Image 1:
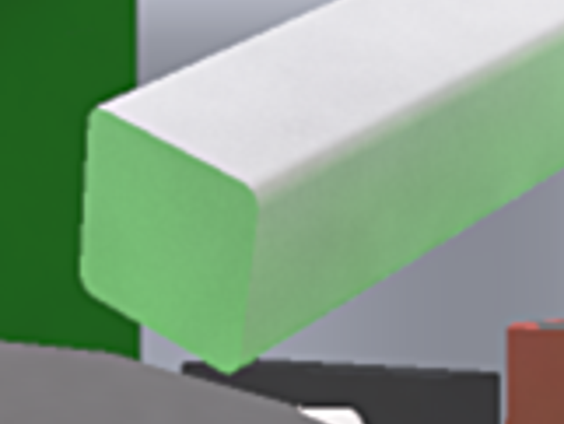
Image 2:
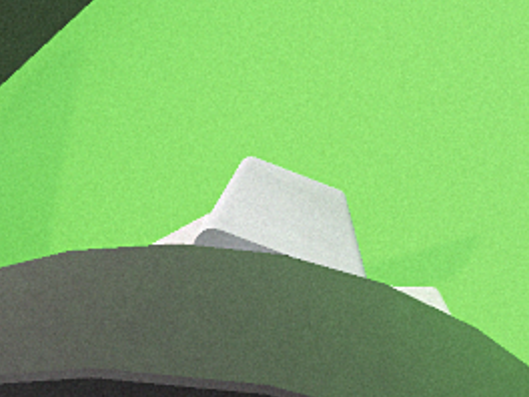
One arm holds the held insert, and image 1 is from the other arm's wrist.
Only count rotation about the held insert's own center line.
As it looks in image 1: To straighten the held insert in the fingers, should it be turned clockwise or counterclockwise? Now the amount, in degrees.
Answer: clockwise, 20°
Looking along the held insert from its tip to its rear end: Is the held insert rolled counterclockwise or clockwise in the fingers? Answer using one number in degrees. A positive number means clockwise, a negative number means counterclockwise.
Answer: -20
